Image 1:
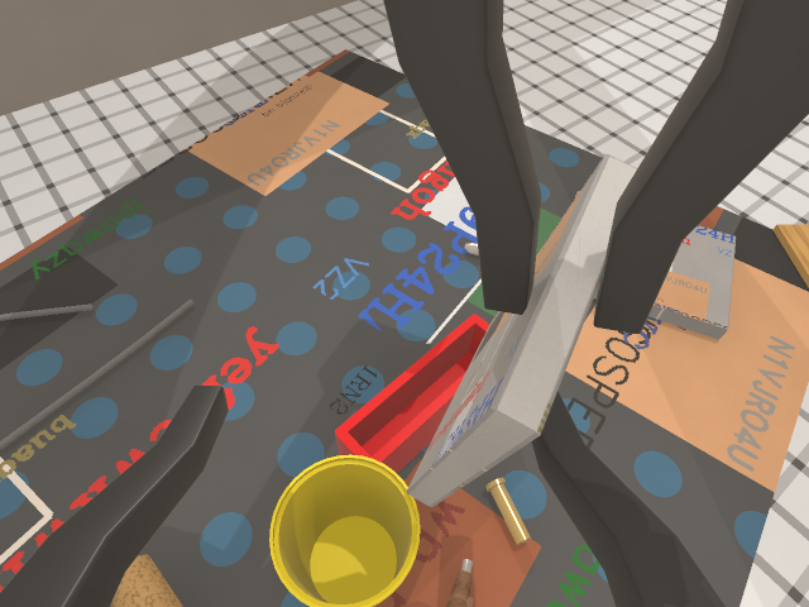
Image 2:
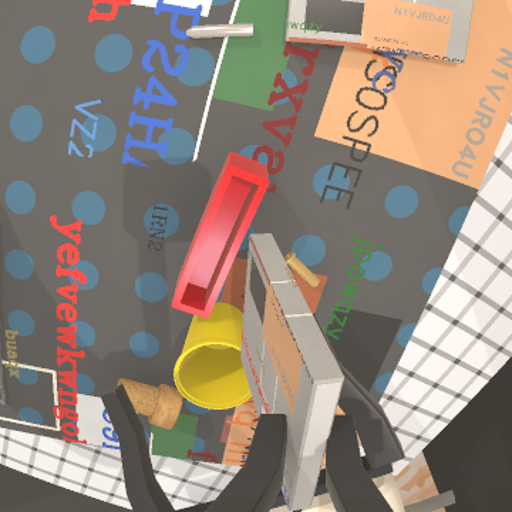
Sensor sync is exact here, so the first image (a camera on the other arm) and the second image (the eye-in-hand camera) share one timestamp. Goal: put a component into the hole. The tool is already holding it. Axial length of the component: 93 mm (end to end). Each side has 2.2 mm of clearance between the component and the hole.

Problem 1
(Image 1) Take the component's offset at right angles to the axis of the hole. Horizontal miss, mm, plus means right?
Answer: 14.9 mm
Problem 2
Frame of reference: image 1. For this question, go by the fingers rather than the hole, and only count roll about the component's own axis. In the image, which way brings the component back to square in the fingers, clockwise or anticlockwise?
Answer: anticlockwise
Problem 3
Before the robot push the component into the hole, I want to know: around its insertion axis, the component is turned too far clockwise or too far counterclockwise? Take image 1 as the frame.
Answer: Too far counterclockwise
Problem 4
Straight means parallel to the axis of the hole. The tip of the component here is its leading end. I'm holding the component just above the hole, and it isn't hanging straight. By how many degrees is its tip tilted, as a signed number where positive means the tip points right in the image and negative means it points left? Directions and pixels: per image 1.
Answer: -9°
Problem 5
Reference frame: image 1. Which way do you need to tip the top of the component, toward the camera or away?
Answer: away
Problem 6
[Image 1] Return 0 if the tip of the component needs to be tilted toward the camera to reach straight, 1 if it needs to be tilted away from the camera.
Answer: 0
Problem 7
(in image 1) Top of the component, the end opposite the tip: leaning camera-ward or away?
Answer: Camera-ward
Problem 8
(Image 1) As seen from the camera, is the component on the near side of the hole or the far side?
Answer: near
